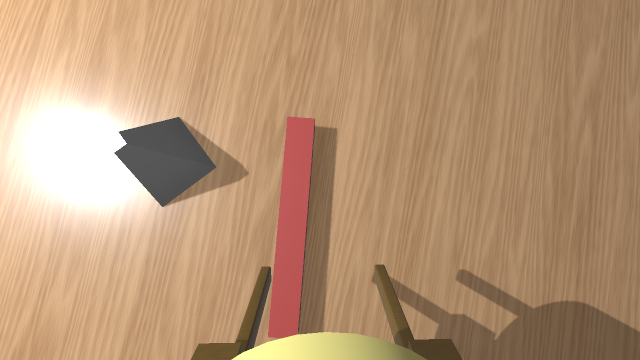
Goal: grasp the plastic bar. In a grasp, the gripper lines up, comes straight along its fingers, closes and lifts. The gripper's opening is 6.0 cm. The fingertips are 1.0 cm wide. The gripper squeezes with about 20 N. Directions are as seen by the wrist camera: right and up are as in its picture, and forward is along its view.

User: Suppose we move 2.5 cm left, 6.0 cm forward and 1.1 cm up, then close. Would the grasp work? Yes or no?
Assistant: No

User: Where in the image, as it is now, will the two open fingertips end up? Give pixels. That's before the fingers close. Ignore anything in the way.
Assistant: (250, 235) and (328, 234)
